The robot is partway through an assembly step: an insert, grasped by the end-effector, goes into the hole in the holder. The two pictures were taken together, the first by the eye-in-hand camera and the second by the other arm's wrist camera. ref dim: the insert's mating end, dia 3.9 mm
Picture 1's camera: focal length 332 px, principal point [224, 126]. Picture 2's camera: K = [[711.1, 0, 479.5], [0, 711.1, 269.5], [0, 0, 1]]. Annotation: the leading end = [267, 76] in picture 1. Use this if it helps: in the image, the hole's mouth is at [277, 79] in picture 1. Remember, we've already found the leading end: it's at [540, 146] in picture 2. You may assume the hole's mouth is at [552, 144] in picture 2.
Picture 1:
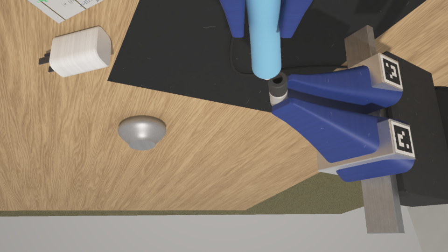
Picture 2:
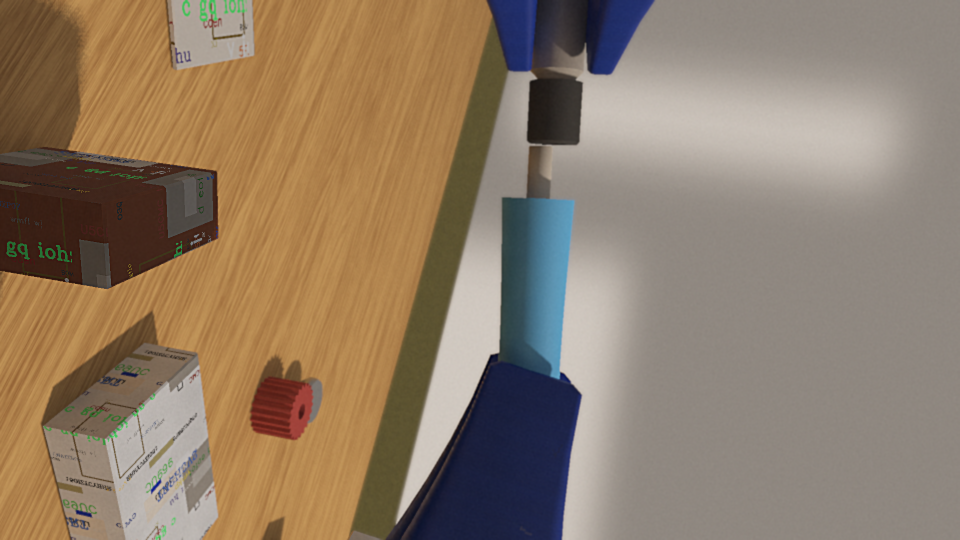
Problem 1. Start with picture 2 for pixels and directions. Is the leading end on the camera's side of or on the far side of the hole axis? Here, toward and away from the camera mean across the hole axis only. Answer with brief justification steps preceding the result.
Picture 2: leading end at [540, 146], hole at [552, 144]
Picture 1: leading end at [267, 76], hole at [277, 79]
Let g be the gap along the axis, d the offset away from picture 2's camera, and s the offset to the right in picture 2
s ≈ -1.8 mm
In picture 2 it looks 0.4 mm out along the axis: 1.0 g + 0.05 d = 0.4
In picture 1 it looks -4.3 mm across the axis (right is positive): -1.0 d + 0.04 s = -4.3
Solving: g = 0.2 mm, d = 4.2 mm
Final answer: far side
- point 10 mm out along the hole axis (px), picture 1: [276, 67]
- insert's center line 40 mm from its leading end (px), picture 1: [263, 14]
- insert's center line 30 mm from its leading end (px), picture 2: [531, 330]
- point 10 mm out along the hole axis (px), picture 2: [549, 209]
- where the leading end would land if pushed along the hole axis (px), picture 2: [540, 144]
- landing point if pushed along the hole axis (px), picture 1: [267, 76]
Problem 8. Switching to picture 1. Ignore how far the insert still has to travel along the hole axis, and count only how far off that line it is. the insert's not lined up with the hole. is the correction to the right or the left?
to the right
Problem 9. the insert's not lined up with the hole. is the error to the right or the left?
to the left
